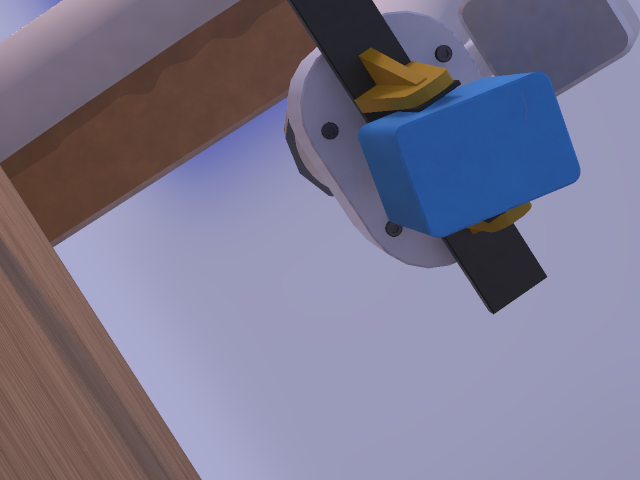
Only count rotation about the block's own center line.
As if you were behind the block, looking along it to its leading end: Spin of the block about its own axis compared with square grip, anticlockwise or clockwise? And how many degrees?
anticlockwise, 13 degrees
